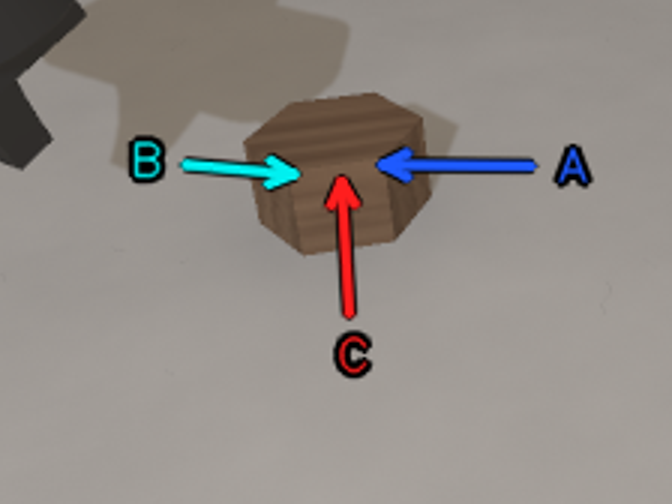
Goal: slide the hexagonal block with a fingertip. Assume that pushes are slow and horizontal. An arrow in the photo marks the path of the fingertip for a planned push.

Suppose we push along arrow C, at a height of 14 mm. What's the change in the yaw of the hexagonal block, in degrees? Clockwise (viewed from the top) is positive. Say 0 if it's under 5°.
0
